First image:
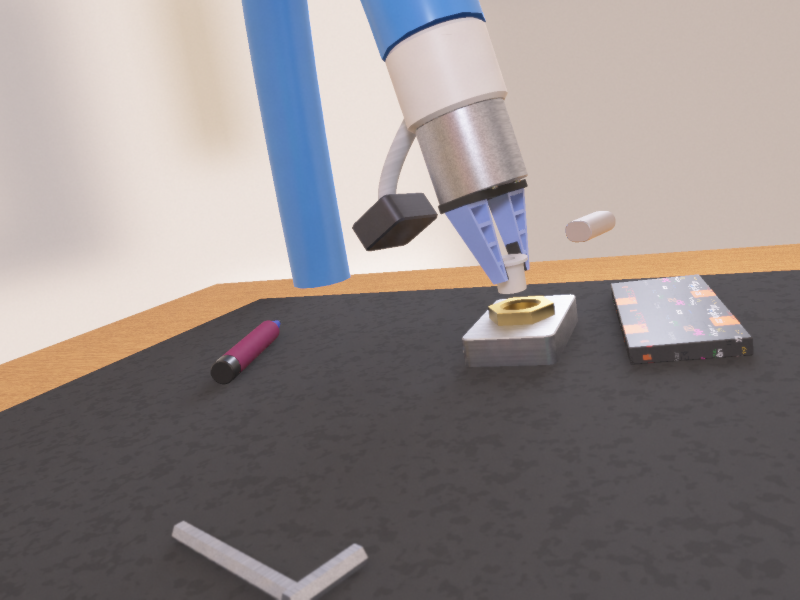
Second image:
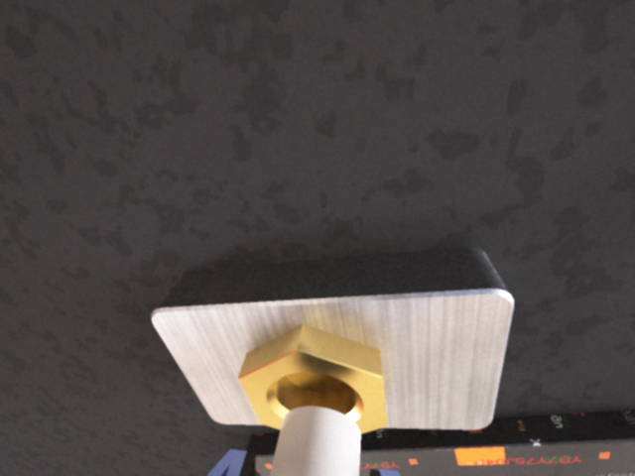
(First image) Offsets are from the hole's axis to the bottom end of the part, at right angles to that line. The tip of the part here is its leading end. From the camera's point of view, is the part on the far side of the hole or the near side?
The far side
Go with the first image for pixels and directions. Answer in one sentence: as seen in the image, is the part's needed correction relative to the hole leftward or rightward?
Its needed correction is rightward.
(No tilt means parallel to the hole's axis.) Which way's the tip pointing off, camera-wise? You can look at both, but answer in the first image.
Away from the camera.
